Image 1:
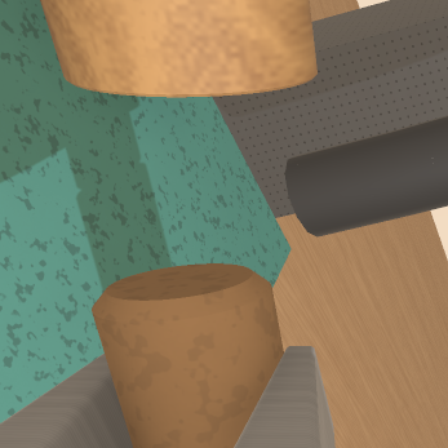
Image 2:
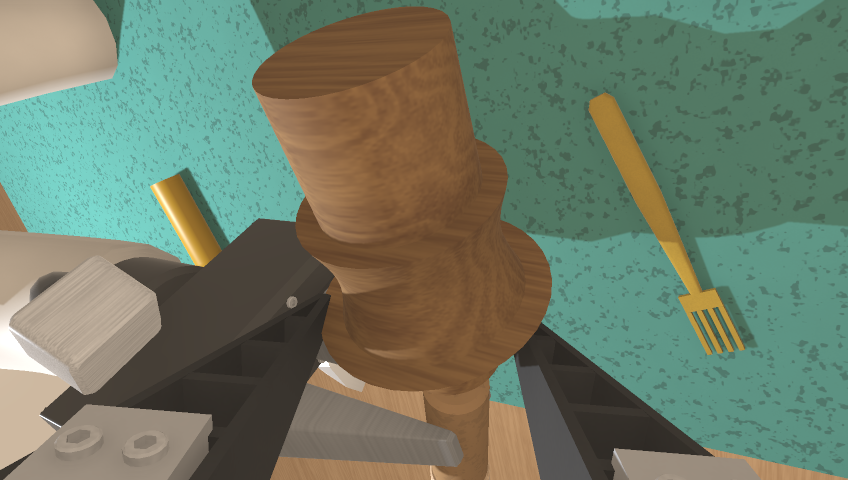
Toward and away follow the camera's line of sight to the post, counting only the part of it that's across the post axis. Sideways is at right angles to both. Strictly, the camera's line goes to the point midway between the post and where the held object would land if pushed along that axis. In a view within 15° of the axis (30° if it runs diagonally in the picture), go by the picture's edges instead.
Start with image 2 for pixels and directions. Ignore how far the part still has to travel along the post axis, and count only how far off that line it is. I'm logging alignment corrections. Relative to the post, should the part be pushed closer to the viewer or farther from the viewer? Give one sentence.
It should be pushed farther from the viewer.

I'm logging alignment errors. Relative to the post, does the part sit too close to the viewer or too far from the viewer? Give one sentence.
It sits too close to the viewer.

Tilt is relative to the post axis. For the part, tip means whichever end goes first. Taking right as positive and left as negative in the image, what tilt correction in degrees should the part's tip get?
-10°

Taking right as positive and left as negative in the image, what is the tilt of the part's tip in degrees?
10°
